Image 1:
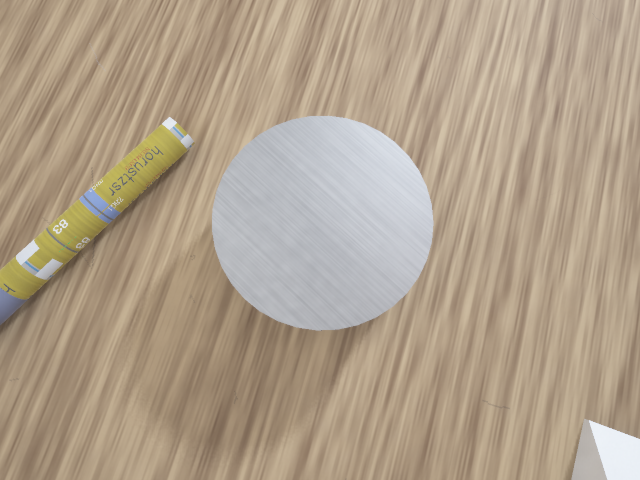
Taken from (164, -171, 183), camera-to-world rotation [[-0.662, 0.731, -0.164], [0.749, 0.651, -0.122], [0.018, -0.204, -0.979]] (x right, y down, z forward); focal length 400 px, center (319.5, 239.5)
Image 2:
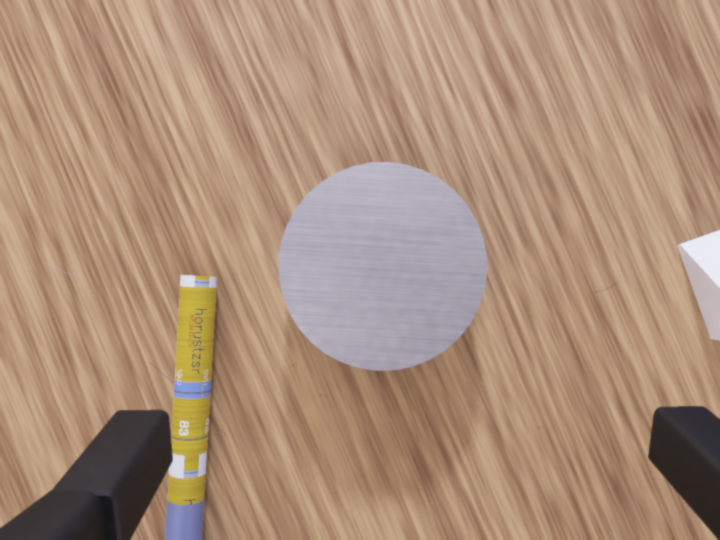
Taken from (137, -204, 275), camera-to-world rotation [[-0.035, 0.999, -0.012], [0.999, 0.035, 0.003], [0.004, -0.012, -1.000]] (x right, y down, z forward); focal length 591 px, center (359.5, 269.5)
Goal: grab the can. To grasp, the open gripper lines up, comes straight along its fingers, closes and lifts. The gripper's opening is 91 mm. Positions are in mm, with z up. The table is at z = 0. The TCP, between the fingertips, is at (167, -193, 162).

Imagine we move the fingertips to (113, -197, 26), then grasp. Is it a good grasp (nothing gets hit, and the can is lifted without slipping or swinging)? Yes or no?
Yes

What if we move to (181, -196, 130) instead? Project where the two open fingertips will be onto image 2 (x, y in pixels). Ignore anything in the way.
(200, 459) and (572, 456)

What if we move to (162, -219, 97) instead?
(154, 358) and (456, 357)

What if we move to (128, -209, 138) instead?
(141, 238) and (534, 236)

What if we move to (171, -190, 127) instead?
(227, 418) and (591, 415)

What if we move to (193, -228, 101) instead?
(115, 465) and (425, 463)
